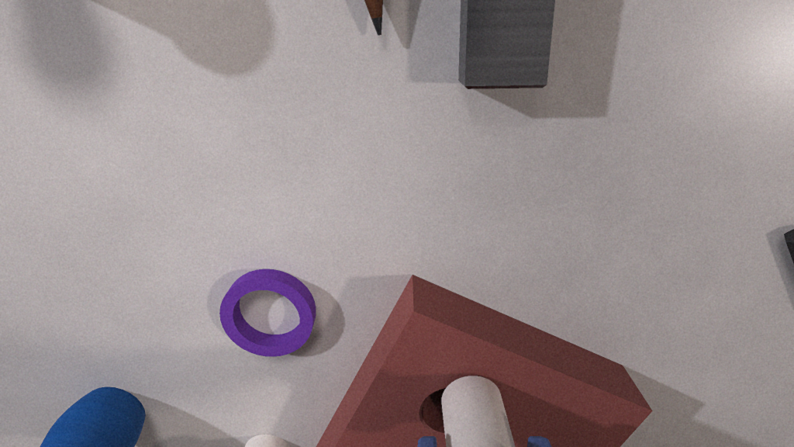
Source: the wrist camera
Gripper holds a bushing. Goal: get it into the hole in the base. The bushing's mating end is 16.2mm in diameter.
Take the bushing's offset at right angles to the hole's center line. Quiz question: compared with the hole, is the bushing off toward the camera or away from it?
Toward it

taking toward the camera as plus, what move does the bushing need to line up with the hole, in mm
-5.0 mm

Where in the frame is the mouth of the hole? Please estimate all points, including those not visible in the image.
[451, 412]

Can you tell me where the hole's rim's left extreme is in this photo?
[421, 416]

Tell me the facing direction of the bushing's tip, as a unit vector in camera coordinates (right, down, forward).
[0.00, -0.36, 0.93]

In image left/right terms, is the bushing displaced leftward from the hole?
No

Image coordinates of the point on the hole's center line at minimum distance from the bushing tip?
[452, 416]

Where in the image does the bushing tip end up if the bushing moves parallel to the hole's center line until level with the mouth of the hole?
[470, 396]

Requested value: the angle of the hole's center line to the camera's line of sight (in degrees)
45°

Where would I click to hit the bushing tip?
[471, 400]

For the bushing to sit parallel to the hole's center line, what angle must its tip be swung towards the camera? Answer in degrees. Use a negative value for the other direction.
2
